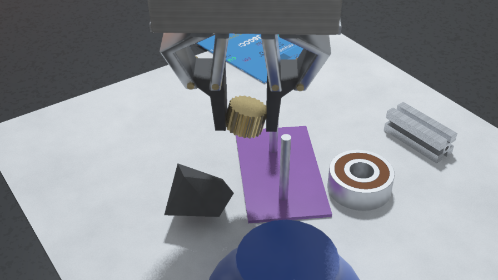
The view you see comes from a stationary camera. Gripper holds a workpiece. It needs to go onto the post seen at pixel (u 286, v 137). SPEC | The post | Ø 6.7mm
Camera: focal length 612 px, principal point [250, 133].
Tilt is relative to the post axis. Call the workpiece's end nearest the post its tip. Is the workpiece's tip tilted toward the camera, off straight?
Yes.
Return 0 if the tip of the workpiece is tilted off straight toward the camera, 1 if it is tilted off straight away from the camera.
0
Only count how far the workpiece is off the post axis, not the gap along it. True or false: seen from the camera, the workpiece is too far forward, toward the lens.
False
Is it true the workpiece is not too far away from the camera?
No
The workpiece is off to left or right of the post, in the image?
Left
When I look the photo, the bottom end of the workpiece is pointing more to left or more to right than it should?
left
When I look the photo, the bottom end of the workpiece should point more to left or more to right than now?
right
